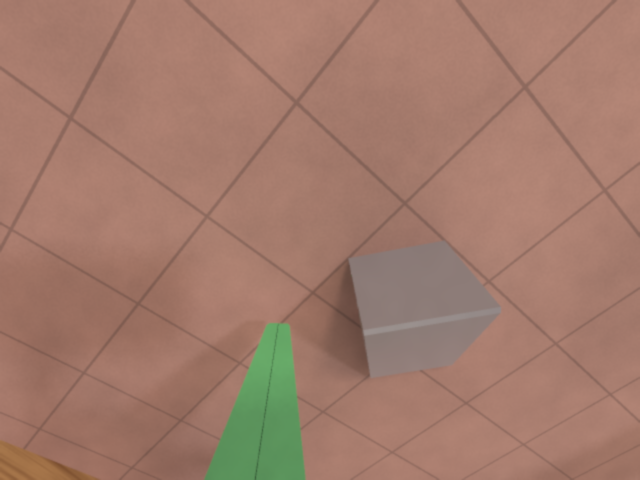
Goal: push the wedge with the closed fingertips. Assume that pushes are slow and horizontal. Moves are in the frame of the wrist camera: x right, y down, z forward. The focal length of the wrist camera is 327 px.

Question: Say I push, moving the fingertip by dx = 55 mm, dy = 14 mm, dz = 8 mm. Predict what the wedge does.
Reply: It slides, and turns counterclockwise by about 40° (seen from above).

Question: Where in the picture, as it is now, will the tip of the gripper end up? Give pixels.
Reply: (422, 358)

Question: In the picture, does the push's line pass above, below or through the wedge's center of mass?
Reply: Below it
